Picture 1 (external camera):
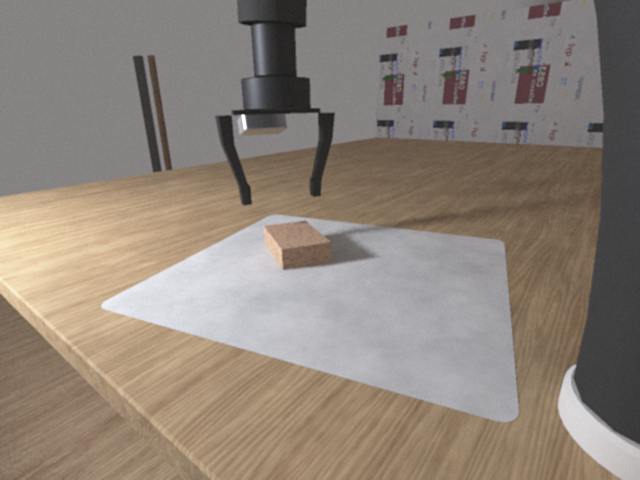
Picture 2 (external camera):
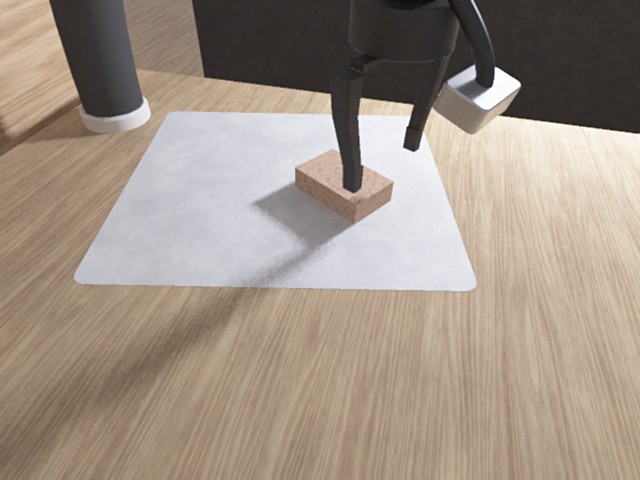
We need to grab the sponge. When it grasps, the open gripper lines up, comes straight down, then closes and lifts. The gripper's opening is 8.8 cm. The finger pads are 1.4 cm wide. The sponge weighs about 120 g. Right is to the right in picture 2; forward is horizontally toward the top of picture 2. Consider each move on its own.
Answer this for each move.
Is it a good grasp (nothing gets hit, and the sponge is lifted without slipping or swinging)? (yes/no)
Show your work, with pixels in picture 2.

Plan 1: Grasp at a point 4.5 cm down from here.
Open fingertips: (352, 222) and (401, 185)
Their height above the table: 1.4 cm
Way in: clear.
The fingers overlap it by 1.2 cm from their tips.
Width at the pads: 6.0 cm
Once gripped, the pads press on it head-on.
Weight: about 120 g
Center of mass: (342, 183), 4.7 cm horizontally from the middle of where it's gripped
The pads can hold that.
Answer: yes

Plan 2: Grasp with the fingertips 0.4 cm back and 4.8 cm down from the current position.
Open fingertips: (352, 227) and (401, 189)
Their height above the table: 1.1 cm
Way in: clear.
The fingers overlap it by 1.5 cm from their tips.
They meet a corner or a slope.
That's too steep for friction to hold.
Answer: no

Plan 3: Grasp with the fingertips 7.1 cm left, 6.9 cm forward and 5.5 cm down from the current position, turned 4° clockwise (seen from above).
Open fingertips: (283, 187) and (337, 159)
Their height above the table: 0.5 cm
Way in: clear.
The fingers overlap it by 2.2 cm from their tips.
Width at the pads: 6.0 cm
Once gripped, the pads press on it head-on.
Weight: about 120 g
Center of mass: (342, 183), 4.6 cm horizontally from the middle of where it's gripped
The pads can hold that.
Answer: yes

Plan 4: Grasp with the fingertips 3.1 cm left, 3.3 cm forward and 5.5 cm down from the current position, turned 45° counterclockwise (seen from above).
Open fingertips: (343, 170) and (351, 216)
Their height above the table: 0.4 cm
Way in: a finger hits the sponge at (338, 154).
Answer: no

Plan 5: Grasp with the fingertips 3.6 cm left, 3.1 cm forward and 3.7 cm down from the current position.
Open fingertips: (316, 196) and (367, 164)
Their height above the table: 2.2 cm
Way in: clear.
The fingers overlap it by 0.4 cm from their tips.
Width at the pads: 6.1 cm
Once gripped, the pads press on it head-on.
Weight: about 120 g
Center of mass: (342, 183), 0.3 cm horizontally from the middle of where it's gripped
The pads can hold that.
Answer: yes

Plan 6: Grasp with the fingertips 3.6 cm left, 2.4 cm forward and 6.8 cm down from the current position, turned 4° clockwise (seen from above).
Open fingertips: (313, 222) and (367, 190)
Their height above the table: -0.9 cm
Way in: a finger hits the table at (373, 186).
Answer: no
